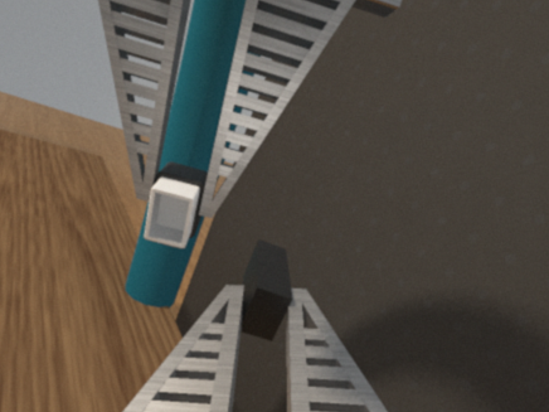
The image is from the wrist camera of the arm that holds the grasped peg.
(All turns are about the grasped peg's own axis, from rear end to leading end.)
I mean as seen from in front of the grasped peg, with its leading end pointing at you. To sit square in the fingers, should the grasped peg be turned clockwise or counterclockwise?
clockwise
